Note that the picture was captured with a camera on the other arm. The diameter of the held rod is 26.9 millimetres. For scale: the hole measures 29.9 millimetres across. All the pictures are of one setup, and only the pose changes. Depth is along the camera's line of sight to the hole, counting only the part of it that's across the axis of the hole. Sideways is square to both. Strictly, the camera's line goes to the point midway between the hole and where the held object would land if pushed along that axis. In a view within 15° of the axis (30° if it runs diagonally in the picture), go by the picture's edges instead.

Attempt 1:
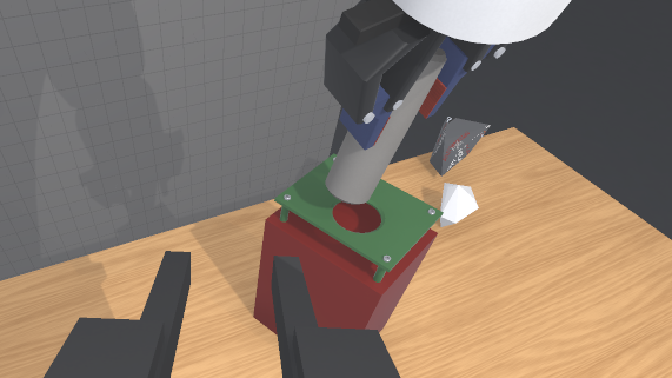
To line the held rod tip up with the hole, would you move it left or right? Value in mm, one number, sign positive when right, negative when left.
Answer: 10

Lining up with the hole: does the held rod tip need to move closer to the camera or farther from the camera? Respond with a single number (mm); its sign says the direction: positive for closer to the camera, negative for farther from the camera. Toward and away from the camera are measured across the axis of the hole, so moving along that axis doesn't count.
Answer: -5
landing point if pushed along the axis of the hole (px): (339, 214)

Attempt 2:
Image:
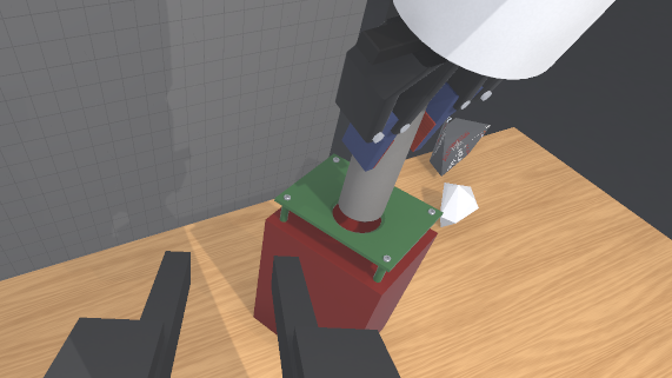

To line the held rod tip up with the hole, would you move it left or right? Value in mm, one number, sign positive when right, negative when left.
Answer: 0

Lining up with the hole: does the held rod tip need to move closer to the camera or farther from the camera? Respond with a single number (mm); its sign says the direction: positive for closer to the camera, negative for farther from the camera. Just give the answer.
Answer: 0
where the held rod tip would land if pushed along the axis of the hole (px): (358, 214)

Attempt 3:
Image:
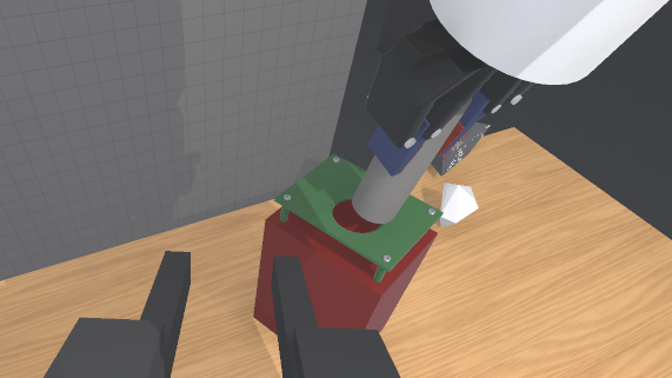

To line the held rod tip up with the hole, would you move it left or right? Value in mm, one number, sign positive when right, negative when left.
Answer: -7
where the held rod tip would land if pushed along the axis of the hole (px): (369, 215)
